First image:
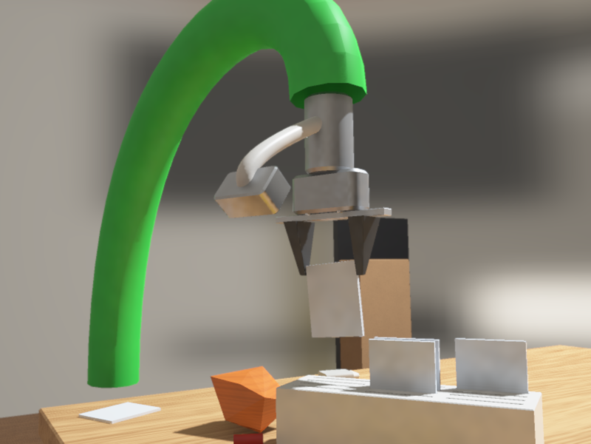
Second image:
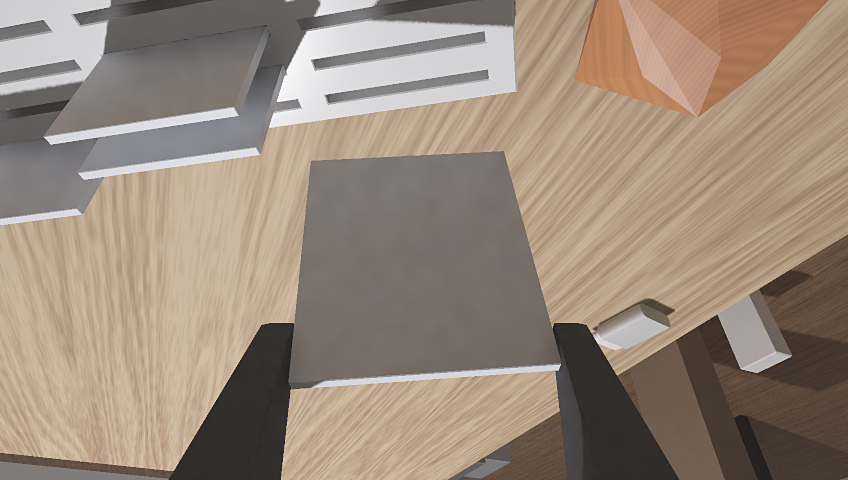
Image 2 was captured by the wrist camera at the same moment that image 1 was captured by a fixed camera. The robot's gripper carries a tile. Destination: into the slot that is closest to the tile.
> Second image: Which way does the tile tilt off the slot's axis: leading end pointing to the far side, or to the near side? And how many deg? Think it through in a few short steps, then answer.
Leading end at [408, 159]
50 mm back along its center line: [421, 314]
If it were straight, that would be at [403, 316]
The difference has a component of 2.1 px to the near side
At about 2.48 px/mm, that's 2.1 / 2.48 = 0.8 mm
Its rear end leans asin(0.8 / 50) = 1° that way, so its leading end points to the far side
Final answer: 1 deg to the far side

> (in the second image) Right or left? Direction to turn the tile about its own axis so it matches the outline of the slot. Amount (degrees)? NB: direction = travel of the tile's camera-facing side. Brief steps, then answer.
Across its leading end, its midline runs from [311, 164] to [503, 154]
Matched to the slot, that would run from [315, 176] to [503, 141]
So it's rolled about 10° right
Final answer: 10 deg left

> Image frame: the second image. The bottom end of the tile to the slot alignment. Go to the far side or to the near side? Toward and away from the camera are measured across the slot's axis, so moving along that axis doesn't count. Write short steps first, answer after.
The second image: leading end at [408, 159], slot at [406, 87]
The first image: leading end at [337, 336], slot at [340, 379]
Let g be the gap along the axis, d the offset away from the second image's camera, and s the offset to the right in the second image
s ≈ 1.4 mm
In the second image it looks 18.9 mm out along the axis: 0.56 g + 0.83 d - 0.01 s = 18.9
In the first image it looks 35.7 mm out along the axis: 0.98 g + 0.15 d + 0.11 s = 35.7
Solving: g = 36.6 mm, d = -1.9 mm
Final answer: far side

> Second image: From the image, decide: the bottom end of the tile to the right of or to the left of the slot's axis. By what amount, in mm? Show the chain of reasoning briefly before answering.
Leading end at [408, 159], slot at [406, 87]
Gap along the axis ≈ 36.4 mm
Pushed straight in, it lands at [410, 83]
Its miss has a component of 4.4 px right
Scale that way ≈ 3.11 px/mm
Offset = 4.4 / 3.11 = 1.4 mm
Final answer: 1.4 mm right

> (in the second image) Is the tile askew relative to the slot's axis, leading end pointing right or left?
left

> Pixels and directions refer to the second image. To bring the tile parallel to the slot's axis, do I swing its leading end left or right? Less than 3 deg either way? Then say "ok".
right
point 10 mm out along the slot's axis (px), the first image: [340, 367]
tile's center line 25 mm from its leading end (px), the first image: [334, 307]
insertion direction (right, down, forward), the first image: [0.02, 1.00, -0.08]
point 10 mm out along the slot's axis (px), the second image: [405, 106]
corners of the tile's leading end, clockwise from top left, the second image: [310, 160], [503, 150], [502, 158], [312, 168]
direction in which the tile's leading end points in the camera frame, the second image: [-0.08, -0.76, 0.65]
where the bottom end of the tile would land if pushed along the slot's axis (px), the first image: [338, 379]

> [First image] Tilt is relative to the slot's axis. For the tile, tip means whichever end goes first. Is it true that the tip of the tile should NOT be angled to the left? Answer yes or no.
no

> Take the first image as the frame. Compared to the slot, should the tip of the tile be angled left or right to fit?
Left.
